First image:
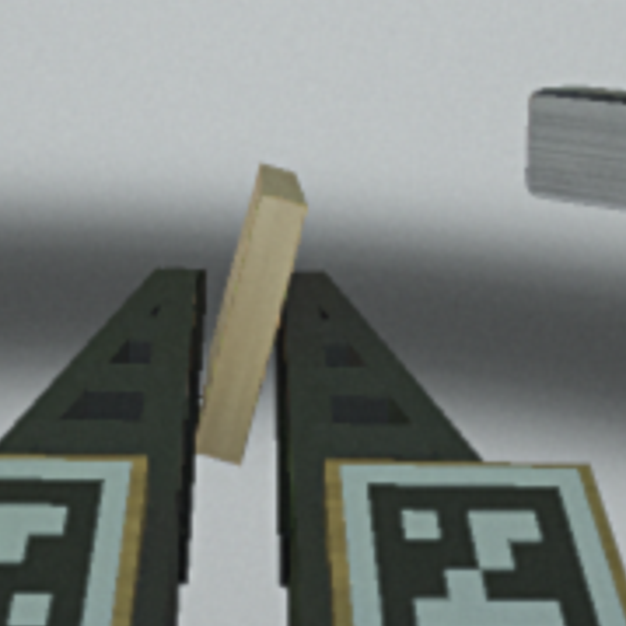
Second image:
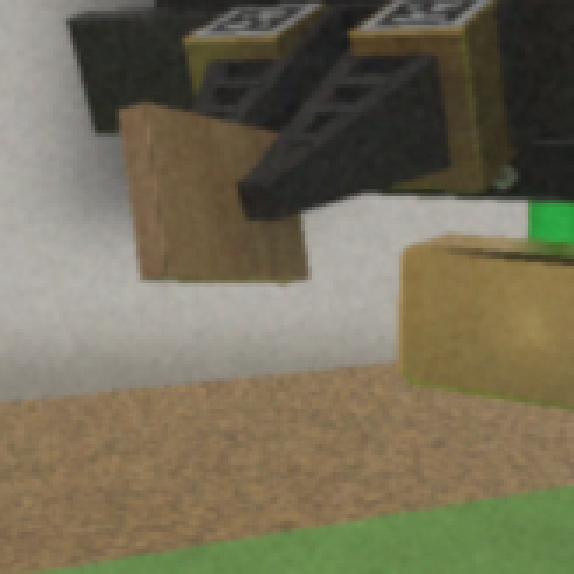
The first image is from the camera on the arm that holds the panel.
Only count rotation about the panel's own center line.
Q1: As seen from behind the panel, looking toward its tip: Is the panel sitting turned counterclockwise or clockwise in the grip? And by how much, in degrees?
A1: 14° clockwise
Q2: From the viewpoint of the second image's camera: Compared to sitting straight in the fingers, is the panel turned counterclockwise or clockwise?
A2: Counterclockwise
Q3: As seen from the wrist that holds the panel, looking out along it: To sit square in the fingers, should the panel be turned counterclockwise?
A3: Yes
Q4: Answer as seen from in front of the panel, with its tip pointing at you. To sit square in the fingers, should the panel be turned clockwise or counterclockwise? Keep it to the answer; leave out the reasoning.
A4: Clockwise
